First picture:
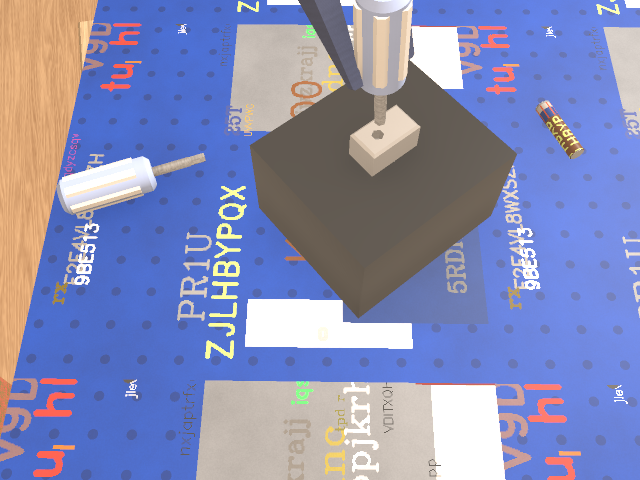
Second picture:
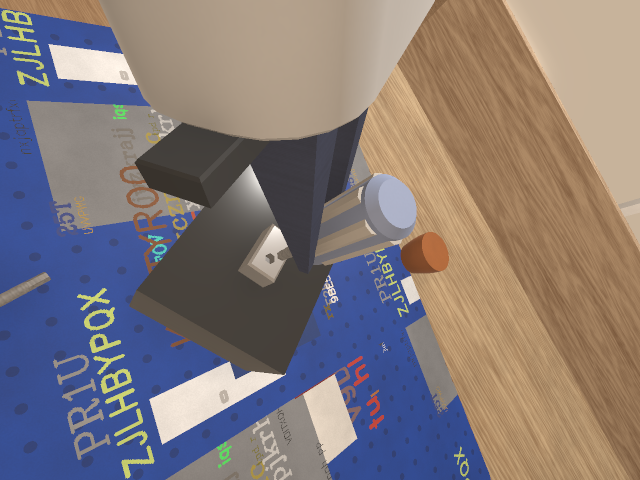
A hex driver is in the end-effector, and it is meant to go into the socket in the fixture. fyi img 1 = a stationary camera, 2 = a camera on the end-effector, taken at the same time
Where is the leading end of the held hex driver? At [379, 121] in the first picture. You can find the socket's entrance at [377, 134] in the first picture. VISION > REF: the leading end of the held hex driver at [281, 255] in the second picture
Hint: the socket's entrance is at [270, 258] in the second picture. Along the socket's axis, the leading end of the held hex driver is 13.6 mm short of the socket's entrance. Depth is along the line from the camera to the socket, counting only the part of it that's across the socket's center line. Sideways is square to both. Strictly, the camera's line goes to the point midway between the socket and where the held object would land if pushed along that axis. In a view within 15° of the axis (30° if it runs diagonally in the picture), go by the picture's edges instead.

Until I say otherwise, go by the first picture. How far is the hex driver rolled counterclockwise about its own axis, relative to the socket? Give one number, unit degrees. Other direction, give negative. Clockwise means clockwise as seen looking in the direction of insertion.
7
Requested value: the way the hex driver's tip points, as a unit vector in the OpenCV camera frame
[0.06, 0.42, 0.91]
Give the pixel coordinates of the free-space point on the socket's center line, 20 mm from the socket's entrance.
[380, 110]
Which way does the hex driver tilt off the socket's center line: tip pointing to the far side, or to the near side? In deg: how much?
4° to the far side
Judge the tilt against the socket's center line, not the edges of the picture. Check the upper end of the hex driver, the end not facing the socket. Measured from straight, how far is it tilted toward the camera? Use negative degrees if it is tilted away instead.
4°
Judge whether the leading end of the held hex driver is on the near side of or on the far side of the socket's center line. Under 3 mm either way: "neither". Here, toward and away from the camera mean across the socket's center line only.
neither
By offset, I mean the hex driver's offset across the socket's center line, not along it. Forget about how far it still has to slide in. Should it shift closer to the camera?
No
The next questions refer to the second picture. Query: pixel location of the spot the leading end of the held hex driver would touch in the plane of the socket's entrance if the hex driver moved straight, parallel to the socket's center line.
[271, 261]
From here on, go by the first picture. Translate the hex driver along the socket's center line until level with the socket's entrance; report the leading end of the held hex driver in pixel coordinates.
[378, 137]
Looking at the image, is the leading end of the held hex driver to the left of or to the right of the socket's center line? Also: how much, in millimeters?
0 mm
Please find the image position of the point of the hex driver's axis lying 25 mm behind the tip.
[380, 91]
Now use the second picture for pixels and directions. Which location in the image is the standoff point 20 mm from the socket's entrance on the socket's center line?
[285, 249]
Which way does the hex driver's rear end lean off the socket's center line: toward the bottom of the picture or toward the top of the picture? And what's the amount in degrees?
2° down
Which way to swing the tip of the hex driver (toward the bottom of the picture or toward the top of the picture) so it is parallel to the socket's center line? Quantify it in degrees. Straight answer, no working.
2° down
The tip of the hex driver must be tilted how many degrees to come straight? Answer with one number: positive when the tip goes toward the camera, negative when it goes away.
+4°
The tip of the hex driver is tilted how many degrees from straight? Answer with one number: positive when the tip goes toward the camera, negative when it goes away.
-4°
